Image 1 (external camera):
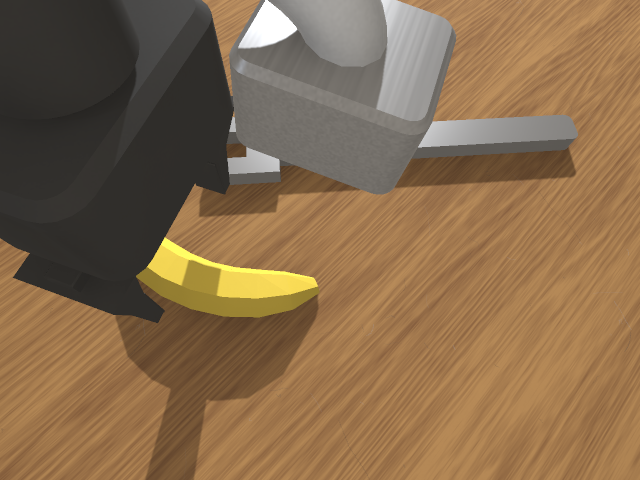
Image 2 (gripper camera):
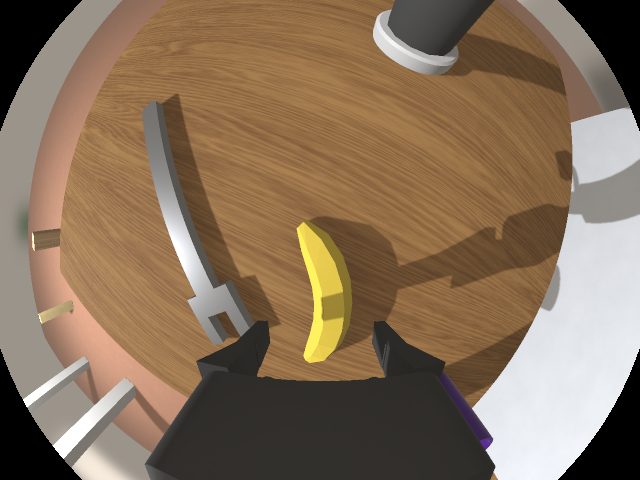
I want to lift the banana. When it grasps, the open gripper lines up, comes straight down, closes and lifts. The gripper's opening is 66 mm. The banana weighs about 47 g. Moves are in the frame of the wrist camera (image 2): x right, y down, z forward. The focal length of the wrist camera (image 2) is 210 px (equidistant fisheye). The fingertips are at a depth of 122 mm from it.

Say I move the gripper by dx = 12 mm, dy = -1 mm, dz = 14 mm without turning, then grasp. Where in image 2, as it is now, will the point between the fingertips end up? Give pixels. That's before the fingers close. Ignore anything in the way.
(338, 323)

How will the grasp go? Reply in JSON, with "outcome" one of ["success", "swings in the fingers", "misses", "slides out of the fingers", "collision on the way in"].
{"outcome": "misses"}

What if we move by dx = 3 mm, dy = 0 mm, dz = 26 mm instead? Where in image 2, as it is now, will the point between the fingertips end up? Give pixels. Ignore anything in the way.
(325, 318)

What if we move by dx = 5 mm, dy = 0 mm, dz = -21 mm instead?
(330, 349)
